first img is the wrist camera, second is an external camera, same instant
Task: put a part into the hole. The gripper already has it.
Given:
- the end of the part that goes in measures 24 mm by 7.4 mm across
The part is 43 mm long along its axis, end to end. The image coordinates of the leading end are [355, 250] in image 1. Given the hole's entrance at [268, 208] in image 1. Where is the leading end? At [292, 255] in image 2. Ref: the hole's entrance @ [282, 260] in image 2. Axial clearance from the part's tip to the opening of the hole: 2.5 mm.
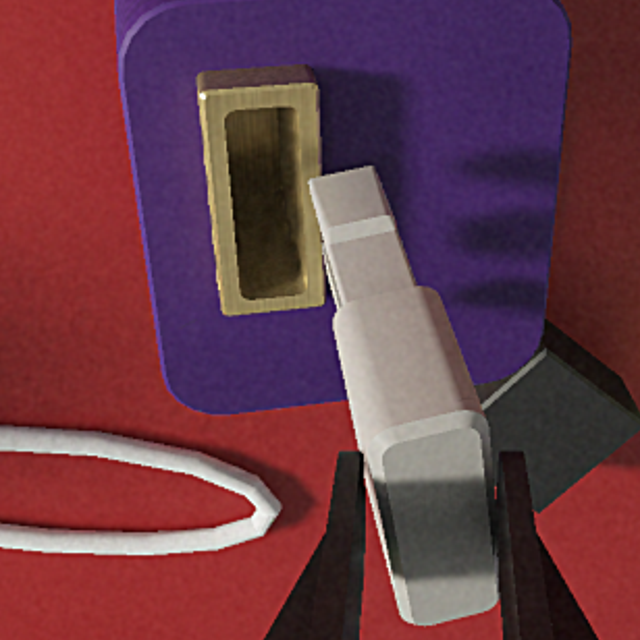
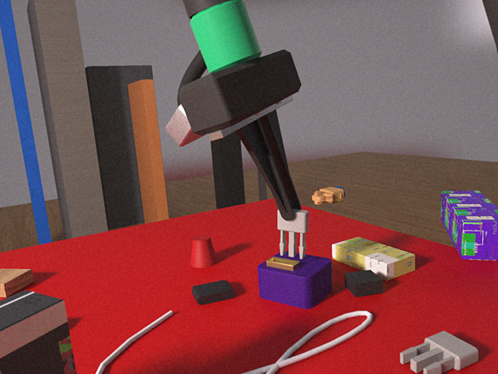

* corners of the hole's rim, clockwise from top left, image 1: [223, 110], [298, 105], [307, 294], [240, 301]
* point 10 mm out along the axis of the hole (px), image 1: [279, 256]
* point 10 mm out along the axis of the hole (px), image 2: [282, 250]
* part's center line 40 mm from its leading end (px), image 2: [293, 214]
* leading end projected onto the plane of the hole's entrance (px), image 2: [292, 258]
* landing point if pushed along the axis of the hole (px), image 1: [352, 238]

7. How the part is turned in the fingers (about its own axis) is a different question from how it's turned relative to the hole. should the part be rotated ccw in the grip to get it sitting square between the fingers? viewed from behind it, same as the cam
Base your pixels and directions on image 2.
no

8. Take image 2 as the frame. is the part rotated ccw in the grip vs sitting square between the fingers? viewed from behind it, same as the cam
yes

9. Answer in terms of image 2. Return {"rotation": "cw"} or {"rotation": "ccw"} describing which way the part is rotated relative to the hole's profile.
{"rotation": "ccw"}

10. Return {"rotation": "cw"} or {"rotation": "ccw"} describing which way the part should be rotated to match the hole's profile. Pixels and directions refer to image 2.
{"rotation": "cw"}

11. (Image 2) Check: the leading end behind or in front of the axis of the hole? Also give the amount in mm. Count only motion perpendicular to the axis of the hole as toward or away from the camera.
behind, 5.3 mm

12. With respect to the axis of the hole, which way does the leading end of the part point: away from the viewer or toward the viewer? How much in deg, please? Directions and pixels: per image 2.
away, 1.3 deg

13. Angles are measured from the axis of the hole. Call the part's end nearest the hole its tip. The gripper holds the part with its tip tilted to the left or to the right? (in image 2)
The tip is tilted to the left.
